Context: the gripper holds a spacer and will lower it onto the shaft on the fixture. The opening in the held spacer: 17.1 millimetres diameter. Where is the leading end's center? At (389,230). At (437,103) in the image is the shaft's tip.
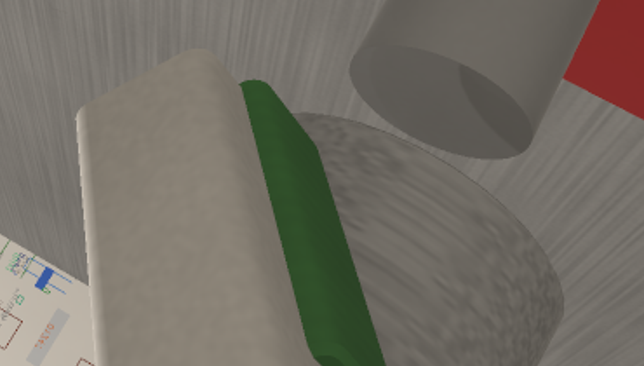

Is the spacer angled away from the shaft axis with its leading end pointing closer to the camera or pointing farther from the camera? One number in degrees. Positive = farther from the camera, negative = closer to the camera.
6

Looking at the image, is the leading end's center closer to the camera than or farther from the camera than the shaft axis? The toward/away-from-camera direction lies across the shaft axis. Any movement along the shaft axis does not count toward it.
Farther

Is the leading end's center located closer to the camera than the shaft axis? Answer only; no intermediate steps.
No

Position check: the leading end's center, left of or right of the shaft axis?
Right

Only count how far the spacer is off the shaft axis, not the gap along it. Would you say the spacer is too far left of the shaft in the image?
No

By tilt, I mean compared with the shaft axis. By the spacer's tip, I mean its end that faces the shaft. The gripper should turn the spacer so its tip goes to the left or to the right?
So the tip goes to the left.

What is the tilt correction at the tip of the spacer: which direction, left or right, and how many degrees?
Left, 4°

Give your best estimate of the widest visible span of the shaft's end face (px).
197 px

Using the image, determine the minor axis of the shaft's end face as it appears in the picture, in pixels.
87 px

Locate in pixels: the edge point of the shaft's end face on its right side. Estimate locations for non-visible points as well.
(528,146)

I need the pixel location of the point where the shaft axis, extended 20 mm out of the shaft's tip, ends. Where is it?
(329,309)

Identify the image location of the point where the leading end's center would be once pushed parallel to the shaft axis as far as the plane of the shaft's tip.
(443,127)

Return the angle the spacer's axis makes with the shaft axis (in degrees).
7°
